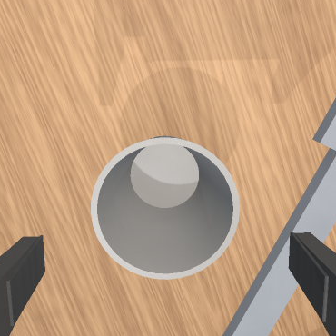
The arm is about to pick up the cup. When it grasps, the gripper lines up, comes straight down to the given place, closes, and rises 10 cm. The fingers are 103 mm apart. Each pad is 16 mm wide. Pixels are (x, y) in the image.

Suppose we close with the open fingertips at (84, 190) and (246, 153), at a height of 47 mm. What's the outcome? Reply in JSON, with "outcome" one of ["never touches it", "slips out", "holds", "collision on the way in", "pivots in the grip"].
{"outcome": "holds"}
